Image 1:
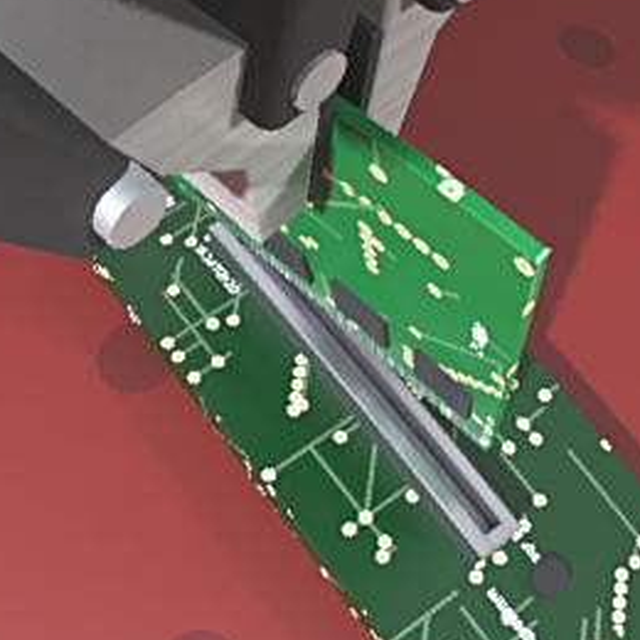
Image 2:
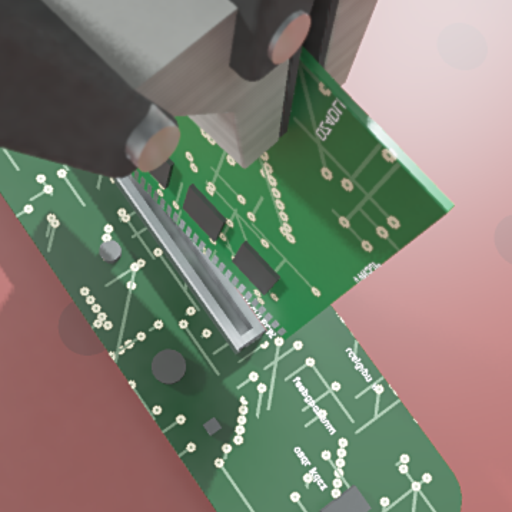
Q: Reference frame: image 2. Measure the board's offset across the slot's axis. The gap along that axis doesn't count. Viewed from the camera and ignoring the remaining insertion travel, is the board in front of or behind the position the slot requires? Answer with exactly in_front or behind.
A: in_front

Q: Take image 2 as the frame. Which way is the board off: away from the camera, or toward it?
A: toward

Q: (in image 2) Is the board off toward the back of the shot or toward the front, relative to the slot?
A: Toward the front

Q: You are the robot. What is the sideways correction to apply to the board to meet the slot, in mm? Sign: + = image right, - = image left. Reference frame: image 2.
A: -4.2 mm

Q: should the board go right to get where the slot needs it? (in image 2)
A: no

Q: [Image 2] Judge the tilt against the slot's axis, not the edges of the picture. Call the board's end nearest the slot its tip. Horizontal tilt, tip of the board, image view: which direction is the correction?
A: Right

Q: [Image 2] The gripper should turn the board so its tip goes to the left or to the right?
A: So the tip goes to the right.

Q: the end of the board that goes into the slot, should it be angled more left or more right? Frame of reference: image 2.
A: right

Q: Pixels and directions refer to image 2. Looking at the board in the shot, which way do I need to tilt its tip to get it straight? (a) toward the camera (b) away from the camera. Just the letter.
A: b

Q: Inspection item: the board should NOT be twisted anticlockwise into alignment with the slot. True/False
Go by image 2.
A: True
